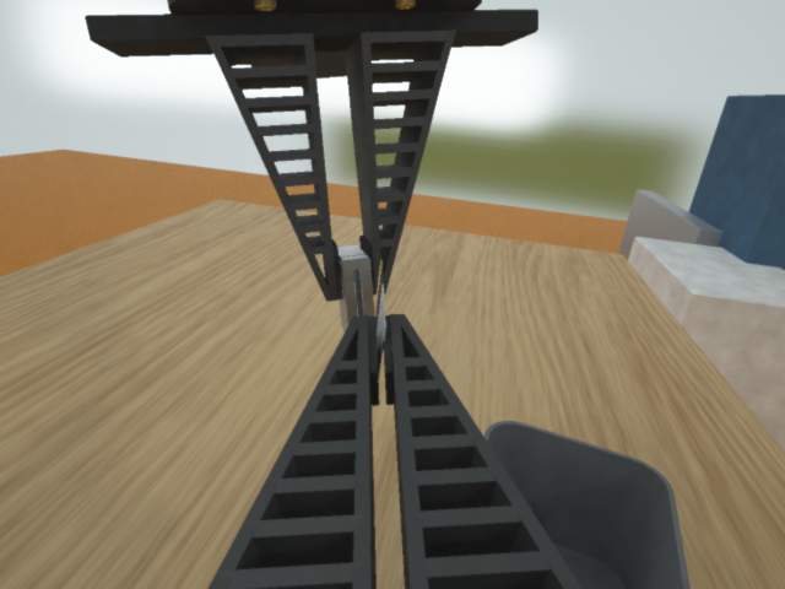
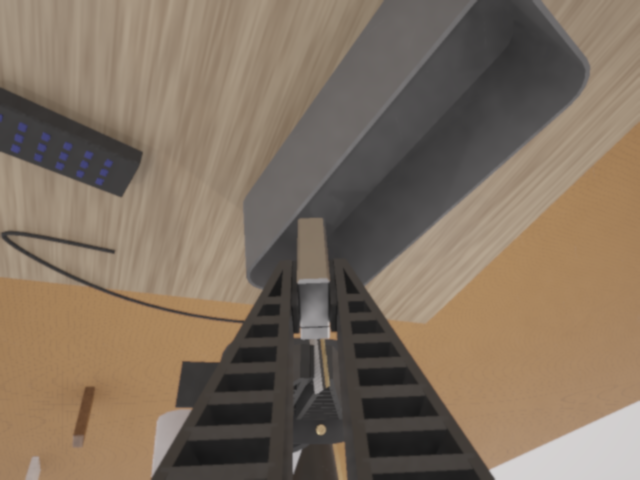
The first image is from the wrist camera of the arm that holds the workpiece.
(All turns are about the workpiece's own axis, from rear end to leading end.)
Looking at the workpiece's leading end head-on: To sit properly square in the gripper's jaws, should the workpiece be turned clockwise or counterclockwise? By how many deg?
7° clockwise
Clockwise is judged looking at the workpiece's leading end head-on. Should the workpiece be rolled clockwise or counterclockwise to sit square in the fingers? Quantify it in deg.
7° clockwise
